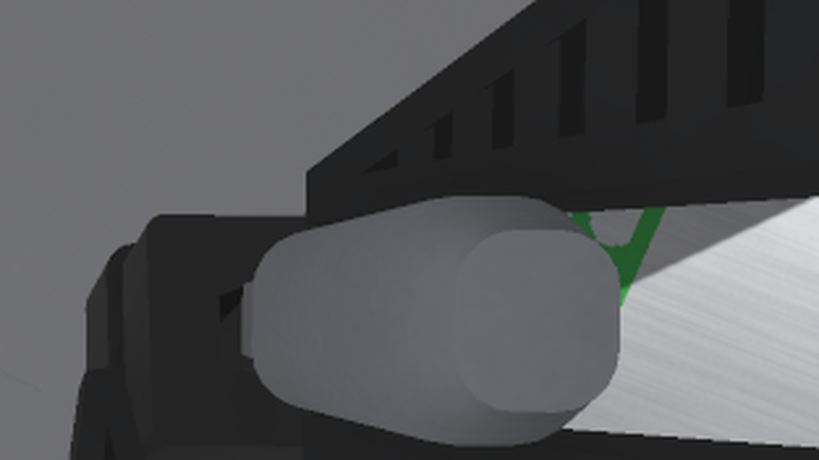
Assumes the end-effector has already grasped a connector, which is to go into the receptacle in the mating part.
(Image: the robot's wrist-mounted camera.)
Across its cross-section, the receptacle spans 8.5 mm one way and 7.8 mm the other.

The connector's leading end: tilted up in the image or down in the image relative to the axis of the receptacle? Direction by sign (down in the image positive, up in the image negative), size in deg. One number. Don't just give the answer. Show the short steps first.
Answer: Leading end at x=287, y=319
30 mm back along its center line: x=419, y=320
If it were straight, that would be at x=436, y=198
The difference has a component of 118.5 px down in the image
At about 16.59 px/mm, that's 118.5 / 16.59 = 7.1 mm
Its back end leans asin(7.1 / 30) = 14° that way, so its leading end points up in the image
Answer: -14
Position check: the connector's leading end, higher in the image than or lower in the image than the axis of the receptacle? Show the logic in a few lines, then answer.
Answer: Leading end at x=287, y=319, receptacle at x=263, y=328
Gap along the axis ≈ 10.2 mm
Pushed straight in, it lands at x=253, y=346
Its miss has a component of 18.4 px down in the image
Scale that way ≈ 10.98 px/mm
Offset = 18.4 / 10.98 = 1.7 mm
Answer: Lower
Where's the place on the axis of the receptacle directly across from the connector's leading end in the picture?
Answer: x=297, y=299
